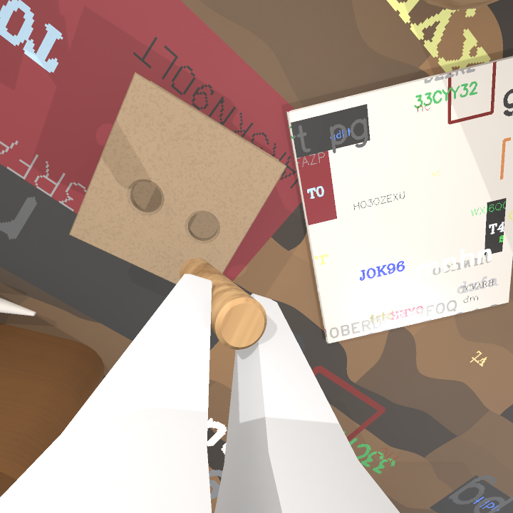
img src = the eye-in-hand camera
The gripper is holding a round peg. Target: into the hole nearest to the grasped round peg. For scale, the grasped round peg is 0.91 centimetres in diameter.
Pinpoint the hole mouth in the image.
(202, 227)
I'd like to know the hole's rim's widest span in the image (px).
30 px
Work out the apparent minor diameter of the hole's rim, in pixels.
28 px
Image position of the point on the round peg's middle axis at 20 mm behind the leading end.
(212, 291)
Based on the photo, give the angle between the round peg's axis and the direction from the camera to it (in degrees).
16.2 deg
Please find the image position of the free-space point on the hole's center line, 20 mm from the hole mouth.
(196, 248)
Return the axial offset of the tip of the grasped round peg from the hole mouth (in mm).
24 mm
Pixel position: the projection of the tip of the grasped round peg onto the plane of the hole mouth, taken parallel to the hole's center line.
(202, 244)
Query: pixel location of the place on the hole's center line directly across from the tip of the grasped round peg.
(195, 252)
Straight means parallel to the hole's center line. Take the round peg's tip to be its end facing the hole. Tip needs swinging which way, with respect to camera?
Toward the camera.
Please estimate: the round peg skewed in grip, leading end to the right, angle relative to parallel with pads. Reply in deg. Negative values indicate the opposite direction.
0.0
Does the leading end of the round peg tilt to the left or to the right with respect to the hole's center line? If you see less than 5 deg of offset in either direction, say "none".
left
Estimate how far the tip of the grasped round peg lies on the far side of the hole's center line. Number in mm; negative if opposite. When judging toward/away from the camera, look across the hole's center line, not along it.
6
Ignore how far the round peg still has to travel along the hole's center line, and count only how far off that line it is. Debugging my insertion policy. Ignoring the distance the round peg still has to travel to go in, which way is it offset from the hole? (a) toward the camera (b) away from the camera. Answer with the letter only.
b
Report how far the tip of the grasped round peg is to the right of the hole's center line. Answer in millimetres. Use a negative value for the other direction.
2
